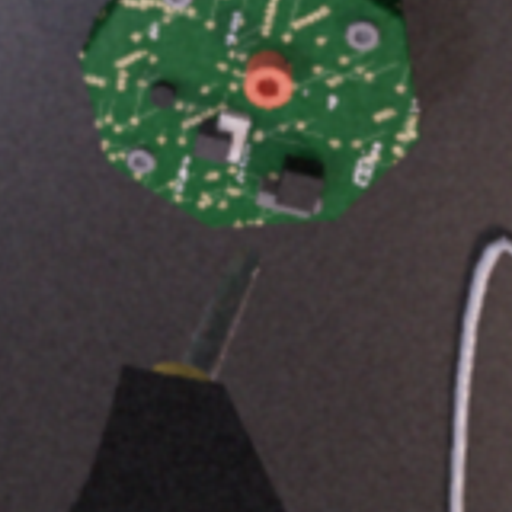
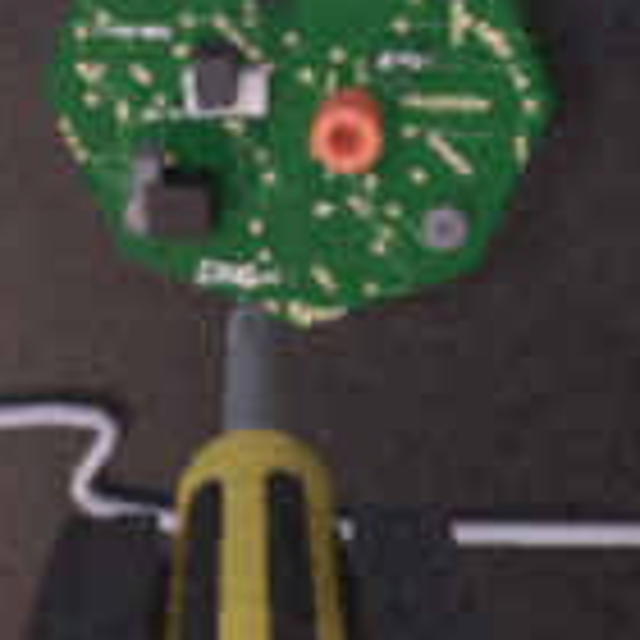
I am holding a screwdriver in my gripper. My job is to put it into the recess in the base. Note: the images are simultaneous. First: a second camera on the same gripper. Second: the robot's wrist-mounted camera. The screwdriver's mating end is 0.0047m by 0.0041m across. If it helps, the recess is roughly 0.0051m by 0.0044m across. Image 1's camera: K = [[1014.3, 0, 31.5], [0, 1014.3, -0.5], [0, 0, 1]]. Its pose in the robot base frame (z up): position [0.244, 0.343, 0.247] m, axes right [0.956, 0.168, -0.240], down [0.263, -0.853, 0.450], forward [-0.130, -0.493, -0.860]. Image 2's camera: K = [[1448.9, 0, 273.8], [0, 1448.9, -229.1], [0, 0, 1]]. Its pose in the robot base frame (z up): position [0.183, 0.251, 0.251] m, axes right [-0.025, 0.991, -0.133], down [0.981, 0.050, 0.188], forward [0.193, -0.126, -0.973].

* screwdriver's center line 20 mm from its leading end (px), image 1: (218, 325)
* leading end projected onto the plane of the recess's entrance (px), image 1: (260, 112)
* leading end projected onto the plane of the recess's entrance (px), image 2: (300, 137)
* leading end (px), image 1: (247, 257)
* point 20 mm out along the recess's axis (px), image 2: (331, 214)
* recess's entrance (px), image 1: (268, 87)
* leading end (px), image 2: (252, 319)
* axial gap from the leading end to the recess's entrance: 42.9 mm
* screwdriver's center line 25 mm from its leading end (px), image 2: (253, 427)
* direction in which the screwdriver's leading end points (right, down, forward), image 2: [-0.02, 0.01, 1.00]
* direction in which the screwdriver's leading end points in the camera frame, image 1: [0.40, -0.26, 0.88]
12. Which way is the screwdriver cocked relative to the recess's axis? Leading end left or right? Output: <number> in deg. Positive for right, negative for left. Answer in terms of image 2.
-6
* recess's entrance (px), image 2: (345, 140)
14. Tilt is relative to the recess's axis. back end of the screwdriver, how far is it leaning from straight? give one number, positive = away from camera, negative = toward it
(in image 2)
-13°
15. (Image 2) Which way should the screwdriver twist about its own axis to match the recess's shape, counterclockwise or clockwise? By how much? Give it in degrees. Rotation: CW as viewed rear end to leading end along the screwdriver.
Hard to tell from this view: probably between 18° clockwise and 13° counterclockwise. I'd look again from closer, or from another side.
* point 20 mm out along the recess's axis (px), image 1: (263, 146)
